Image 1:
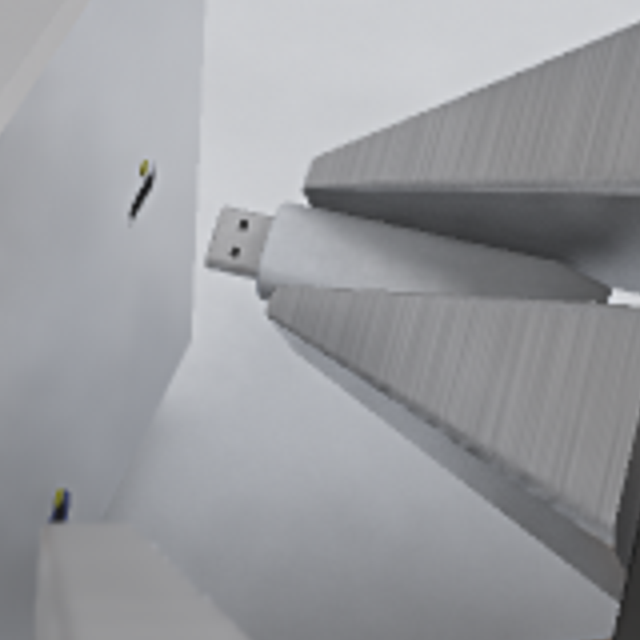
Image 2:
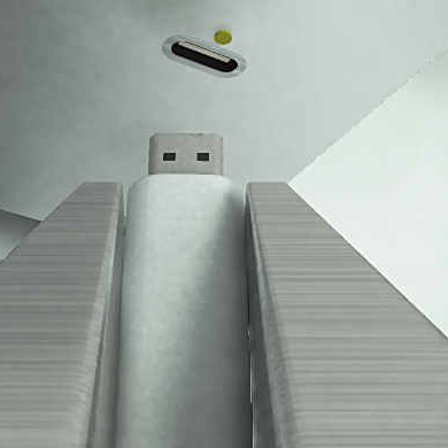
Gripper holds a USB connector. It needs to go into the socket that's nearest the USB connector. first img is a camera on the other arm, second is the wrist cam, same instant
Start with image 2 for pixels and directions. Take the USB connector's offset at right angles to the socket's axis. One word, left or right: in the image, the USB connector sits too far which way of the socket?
left
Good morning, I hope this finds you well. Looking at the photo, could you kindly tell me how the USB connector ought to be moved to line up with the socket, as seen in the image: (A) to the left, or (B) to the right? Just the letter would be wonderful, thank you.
B
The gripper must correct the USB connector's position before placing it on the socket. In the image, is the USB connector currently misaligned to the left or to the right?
To the left
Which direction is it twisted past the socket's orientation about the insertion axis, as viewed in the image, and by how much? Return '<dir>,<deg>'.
counterclockwise,29
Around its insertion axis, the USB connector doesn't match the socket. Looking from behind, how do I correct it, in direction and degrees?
Clockwise by 29°
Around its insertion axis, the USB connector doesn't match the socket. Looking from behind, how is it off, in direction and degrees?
Counter-clockwise by 29°
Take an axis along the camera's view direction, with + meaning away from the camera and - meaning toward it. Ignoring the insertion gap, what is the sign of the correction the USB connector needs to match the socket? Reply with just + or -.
-
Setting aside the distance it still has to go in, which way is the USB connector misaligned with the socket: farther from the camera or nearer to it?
Farther
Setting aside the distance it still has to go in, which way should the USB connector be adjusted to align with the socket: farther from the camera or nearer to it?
Nearer
